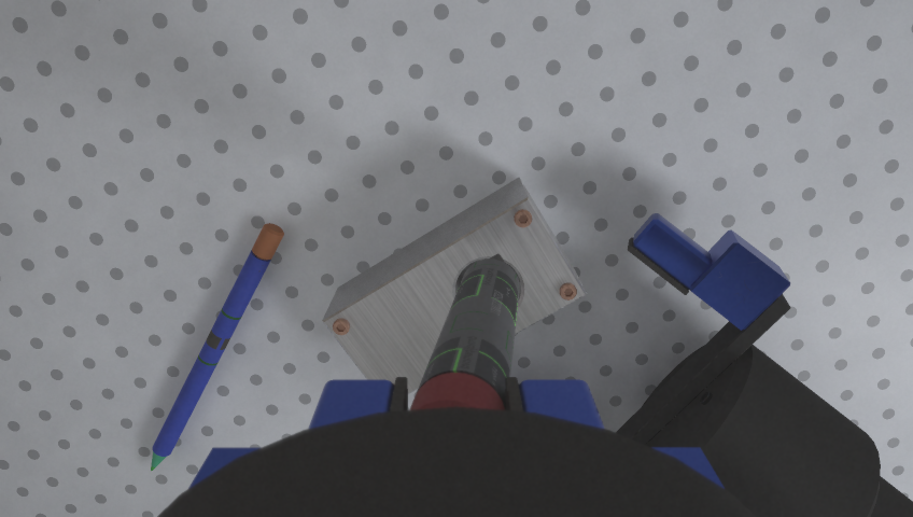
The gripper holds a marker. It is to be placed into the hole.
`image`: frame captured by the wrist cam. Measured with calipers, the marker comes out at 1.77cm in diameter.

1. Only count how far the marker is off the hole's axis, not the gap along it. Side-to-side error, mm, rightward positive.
5.4 mm
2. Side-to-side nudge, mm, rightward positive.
-5.4 mm
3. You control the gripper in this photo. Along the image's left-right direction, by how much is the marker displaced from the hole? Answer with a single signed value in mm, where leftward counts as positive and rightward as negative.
-5.4 mm
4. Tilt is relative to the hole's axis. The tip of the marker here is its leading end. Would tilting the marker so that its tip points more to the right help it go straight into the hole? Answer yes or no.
no
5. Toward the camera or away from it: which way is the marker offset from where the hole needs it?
Toward
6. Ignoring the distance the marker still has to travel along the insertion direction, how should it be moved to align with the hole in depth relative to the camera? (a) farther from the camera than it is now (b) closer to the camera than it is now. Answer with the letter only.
a
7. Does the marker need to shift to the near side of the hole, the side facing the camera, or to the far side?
far
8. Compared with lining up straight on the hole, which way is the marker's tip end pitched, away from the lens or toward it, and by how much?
Away from the lens, 5°
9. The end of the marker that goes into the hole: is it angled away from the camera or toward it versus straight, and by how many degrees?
Away from the camera, 5°
